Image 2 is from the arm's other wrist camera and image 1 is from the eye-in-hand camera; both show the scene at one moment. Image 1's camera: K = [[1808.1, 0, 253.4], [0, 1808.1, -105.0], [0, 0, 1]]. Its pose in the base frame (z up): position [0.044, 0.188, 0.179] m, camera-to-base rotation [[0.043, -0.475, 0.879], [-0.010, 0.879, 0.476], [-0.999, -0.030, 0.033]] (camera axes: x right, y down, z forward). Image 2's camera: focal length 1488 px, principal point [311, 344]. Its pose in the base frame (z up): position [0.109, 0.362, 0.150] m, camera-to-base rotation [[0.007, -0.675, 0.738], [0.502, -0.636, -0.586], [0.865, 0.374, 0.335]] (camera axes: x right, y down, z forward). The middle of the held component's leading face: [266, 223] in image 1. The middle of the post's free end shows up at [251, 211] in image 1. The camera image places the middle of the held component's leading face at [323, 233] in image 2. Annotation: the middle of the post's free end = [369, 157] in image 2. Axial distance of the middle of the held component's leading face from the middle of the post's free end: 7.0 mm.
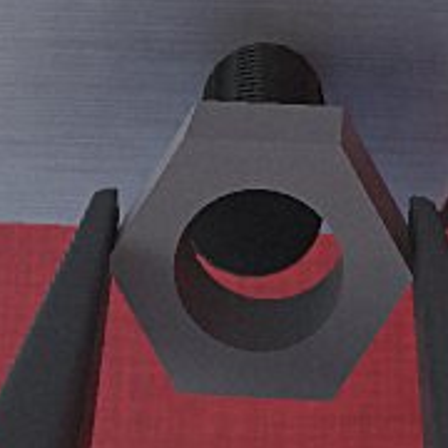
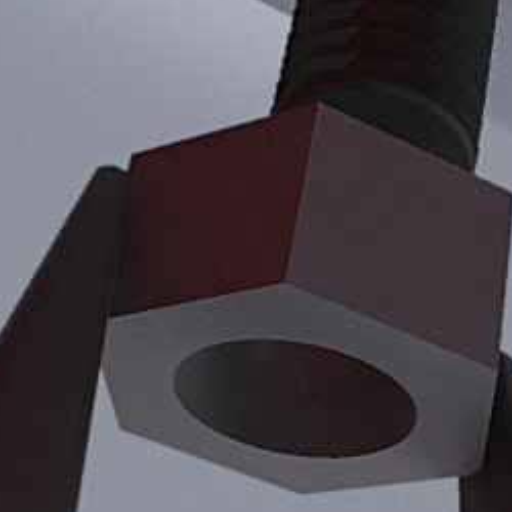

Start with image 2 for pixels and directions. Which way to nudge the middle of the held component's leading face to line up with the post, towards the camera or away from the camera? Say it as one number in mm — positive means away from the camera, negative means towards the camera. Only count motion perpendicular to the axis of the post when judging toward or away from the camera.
-0.5
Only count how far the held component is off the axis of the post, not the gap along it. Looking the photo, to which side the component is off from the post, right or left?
Left
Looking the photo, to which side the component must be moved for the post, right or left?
Right
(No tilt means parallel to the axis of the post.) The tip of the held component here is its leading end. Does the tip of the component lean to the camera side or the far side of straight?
It leans to the camera side, by 2°.
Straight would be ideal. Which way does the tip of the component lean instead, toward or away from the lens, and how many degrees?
Toward the lens, 2°
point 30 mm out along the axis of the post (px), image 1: [238, 326]
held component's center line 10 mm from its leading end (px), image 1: [260, 257]
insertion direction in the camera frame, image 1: [0.04, -0.18, 0.98]
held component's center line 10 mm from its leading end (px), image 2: [302, 355]
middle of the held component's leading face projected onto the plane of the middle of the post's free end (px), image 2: [339, 155]
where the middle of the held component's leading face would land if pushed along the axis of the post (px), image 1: [268, 200]
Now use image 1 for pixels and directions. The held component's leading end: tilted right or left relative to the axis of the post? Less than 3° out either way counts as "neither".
neither
